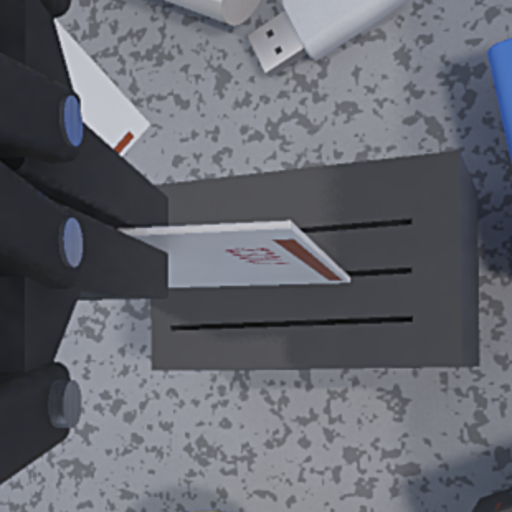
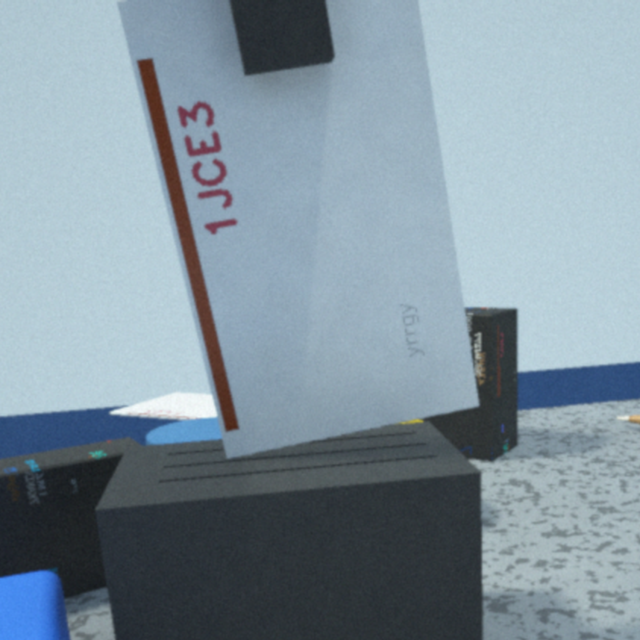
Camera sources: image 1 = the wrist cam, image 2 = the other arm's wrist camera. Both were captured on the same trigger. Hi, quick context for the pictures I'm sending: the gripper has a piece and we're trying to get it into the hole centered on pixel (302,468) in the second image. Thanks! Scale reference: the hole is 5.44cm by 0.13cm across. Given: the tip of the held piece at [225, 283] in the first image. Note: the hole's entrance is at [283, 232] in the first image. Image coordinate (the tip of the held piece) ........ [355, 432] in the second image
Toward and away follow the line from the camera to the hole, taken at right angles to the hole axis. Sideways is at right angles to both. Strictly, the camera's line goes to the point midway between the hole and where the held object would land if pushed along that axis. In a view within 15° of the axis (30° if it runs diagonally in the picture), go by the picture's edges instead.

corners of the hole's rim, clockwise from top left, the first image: [173, 238], [406, 218], [406, 225], [173, 244]
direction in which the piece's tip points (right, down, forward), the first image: [0.30, -0.03, 0.95]
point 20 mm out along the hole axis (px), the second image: [294, 367]
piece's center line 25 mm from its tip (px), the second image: [332, 313]
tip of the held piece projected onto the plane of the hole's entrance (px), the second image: [356, 448]
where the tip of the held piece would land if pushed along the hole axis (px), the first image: [231, 285]
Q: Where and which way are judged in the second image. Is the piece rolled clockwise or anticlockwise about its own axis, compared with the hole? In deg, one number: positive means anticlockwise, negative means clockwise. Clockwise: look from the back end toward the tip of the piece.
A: -1
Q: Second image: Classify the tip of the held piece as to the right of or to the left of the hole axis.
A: right
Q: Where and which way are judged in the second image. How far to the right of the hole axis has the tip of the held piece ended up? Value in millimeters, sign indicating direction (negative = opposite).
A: +11
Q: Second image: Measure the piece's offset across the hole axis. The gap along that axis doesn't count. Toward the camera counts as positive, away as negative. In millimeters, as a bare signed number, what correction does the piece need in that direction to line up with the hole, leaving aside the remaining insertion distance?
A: 12
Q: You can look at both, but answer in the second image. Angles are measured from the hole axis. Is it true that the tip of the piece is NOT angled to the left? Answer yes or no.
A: yes
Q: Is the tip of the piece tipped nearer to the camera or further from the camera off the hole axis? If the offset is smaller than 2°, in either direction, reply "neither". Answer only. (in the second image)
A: neither
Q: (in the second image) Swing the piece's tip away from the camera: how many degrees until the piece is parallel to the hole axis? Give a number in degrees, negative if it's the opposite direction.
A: +1
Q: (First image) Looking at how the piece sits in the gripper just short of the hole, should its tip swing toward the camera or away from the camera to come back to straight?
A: Its tip should swing 7° toward the camera.
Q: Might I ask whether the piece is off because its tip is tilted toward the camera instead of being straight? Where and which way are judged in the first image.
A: No
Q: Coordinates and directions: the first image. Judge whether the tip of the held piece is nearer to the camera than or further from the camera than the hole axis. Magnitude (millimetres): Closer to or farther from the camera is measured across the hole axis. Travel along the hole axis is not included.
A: further, 7 mm
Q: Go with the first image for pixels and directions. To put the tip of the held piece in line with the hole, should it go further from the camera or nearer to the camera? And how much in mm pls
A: nearer, 7 mm
